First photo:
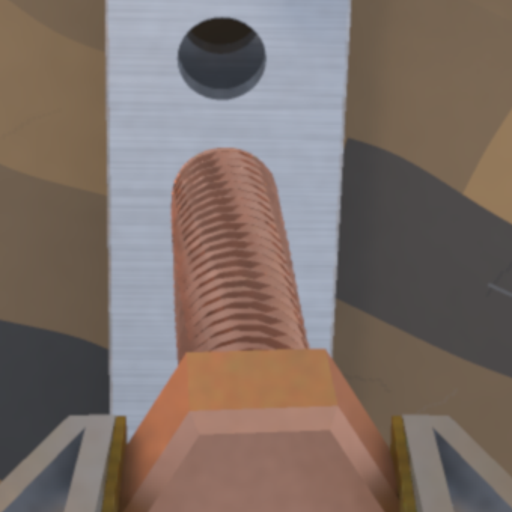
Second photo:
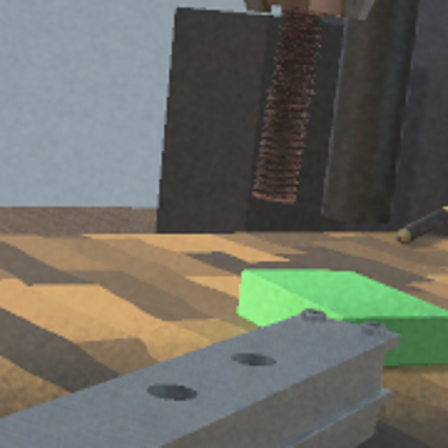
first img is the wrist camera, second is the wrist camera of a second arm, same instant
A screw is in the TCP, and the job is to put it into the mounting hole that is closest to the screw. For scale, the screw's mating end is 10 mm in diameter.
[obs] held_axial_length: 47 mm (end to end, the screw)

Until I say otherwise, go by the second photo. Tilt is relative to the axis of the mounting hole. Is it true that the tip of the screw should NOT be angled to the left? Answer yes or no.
yes
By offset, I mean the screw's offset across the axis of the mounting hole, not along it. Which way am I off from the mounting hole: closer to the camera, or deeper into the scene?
Deeper into the scene.
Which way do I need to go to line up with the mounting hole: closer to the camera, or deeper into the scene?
Closer to the camera.
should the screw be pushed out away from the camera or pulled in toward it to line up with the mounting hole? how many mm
pulled in toward the camera, 1 mm
